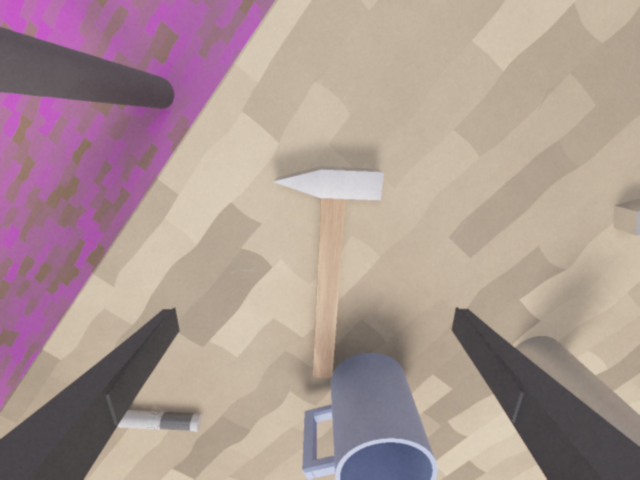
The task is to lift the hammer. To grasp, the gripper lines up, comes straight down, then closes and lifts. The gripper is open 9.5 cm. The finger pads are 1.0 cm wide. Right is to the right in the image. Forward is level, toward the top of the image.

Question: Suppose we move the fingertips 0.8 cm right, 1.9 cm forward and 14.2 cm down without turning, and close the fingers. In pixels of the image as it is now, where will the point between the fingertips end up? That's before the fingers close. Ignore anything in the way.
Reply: (326, 186)

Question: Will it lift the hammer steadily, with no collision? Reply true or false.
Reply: true

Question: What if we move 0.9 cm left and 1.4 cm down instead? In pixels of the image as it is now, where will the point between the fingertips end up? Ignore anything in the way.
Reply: (292, 298)

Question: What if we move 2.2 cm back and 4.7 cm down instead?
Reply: (316, 301)

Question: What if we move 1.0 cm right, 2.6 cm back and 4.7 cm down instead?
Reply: (335, 307)

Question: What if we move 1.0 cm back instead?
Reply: (316, 341)
